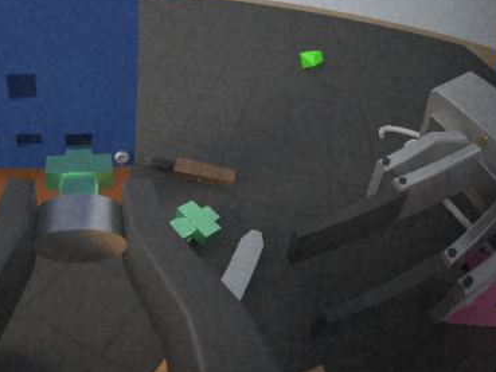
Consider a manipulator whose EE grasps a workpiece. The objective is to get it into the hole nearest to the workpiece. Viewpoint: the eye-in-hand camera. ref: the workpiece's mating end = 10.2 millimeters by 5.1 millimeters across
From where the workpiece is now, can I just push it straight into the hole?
Yes. It's lined up and straight, so slide it straight in.
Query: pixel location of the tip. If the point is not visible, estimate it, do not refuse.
(79, 154)
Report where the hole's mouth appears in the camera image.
(78, 139)
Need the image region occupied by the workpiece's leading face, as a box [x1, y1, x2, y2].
[66, 148, 91, 159]
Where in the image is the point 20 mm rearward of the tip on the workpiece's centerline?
(79, 189)
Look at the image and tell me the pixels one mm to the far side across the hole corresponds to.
1.9
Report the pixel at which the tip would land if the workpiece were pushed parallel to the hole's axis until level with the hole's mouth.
(79, 139)
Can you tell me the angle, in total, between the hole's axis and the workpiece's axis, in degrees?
0
